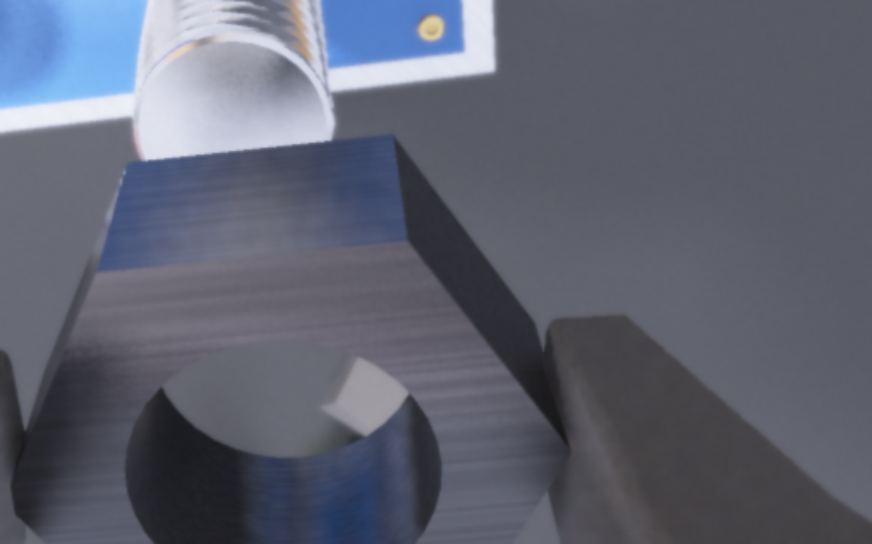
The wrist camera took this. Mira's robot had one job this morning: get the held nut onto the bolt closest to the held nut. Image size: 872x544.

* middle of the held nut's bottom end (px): [286, 345]
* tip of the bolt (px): [232, 130]
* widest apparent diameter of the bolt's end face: 188 px
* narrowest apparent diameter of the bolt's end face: 170 px
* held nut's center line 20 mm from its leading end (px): [283, 474]
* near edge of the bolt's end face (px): [230, 41]
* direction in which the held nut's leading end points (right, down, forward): [0.02, -0.50, 0.86]
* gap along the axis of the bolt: 44 mm
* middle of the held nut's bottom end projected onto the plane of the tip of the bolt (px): [276, 130]
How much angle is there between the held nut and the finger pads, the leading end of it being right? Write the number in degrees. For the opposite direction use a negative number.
3
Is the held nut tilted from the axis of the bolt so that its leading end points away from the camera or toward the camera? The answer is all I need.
away
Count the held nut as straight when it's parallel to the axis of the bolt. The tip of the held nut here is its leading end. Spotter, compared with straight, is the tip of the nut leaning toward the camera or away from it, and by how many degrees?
Away from the camera, 4°
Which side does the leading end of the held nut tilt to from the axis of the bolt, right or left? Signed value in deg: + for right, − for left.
2
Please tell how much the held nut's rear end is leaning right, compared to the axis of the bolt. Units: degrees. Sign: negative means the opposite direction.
-2
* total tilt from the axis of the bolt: 5°
